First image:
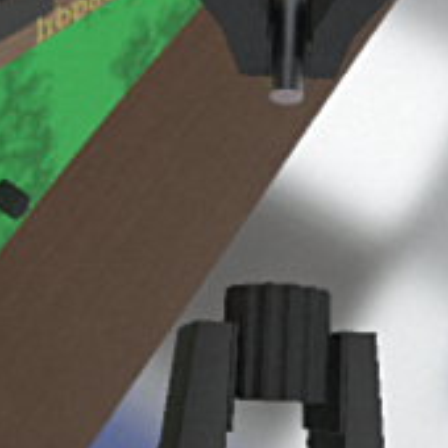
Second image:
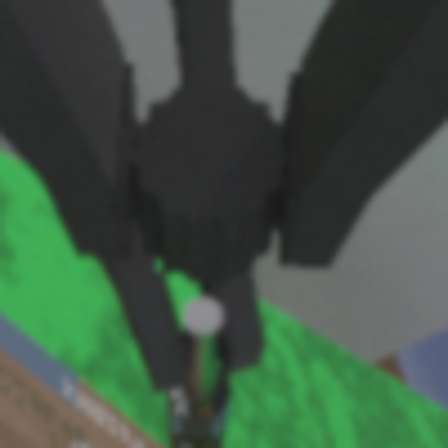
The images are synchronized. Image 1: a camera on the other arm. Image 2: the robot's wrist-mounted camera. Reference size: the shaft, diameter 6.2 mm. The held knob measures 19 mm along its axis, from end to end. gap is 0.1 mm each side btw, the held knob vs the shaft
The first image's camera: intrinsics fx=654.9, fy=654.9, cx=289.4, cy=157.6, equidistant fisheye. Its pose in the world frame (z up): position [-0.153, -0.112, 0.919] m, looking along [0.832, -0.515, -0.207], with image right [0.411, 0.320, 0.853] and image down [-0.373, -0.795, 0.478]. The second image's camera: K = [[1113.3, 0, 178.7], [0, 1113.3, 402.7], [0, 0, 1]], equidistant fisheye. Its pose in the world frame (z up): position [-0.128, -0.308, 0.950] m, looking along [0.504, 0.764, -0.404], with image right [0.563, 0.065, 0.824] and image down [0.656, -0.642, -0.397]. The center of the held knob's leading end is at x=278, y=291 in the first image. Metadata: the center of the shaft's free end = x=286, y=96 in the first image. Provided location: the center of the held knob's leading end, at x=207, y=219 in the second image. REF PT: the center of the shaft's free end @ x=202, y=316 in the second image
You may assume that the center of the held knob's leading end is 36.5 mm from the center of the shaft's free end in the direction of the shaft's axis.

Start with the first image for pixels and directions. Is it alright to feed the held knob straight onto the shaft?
Yes. It's lined up and straight, so slide it straight on.
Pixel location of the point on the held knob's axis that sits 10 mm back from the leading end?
x=275, y=350
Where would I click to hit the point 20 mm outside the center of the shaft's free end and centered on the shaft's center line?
x=282, y=199
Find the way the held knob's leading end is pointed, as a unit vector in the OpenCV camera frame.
[0.04, -0.93, 0.36]
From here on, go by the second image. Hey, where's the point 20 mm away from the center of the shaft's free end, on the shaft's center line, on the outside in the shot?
x=205, y=267
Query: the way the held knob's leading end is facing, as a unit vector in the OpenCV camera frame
[0.00, 0.26, 0.97]
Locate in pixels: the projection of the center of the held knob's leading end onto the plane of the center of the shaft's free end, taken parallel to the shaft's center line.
x=202, y=316
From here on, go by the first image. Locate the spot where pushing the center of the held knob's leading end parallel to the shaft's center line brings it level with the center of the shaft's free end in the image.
x=286, y=96
